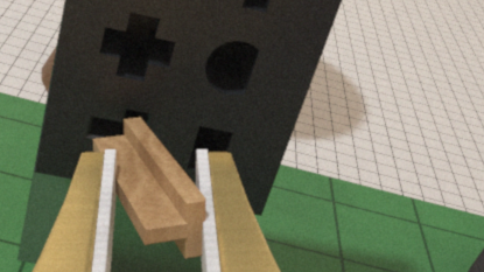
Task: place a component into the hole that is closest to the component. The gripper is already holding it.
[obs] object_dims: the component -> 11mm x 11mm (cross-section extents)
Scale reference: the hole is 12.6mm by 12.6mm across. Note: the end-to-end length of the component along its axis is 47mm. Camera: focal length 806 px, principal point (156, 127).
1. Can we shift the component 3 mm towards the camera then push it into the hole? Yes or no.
No. That move goes the wrong way. Swing the component's tail end 14° left and 14° away from the camera, pivoting on its tip. Roll it 13° clockwise, as seen from its tail end. Move the component 3 mm away from the camera. Then guide it straight in.
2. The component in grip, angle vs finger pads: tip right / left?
left
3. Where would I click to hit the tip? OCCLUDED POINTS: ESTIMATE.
(117, 142)
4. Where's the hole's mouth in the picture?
(117, 132)
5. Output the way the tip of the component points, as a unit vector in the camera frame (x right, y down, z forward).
[-0.26, -0.31, 0.91]
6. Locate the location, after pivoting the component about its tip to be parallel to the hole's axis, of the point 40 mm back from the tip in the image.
(105, 259)
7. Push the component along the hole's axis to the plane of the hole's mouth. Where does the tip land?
(118, 122)
